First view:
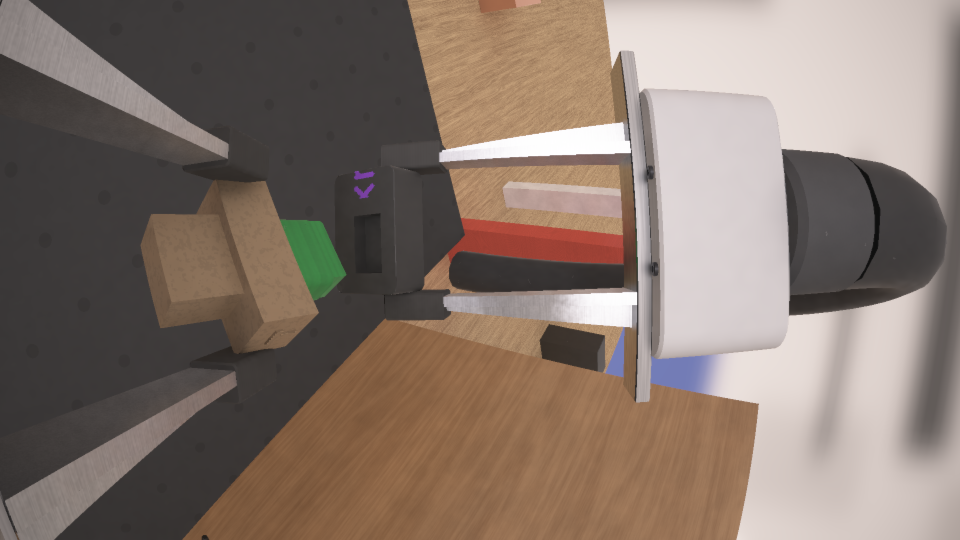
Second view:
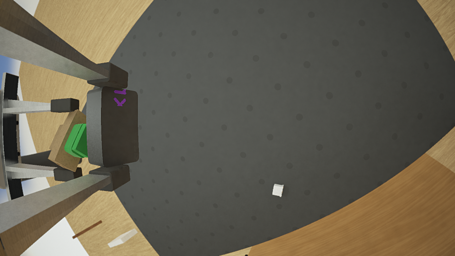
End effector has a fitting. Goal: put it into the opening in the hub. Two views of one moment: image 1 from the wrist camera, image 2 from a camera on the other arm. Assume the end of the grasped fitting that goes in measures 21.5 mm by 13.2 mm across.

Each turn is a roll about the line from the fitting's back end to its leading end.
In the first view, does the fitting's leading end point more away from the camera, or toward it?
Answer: Away

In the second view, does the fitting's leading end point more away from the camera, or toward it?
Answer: Toward

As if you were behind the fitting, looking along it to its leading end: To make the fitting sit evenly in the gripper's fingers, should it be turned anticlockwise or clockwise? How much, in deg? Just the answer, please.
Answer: Clockwise, 31.9 deg

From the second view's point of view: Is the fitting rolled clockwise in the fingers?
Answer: Yes
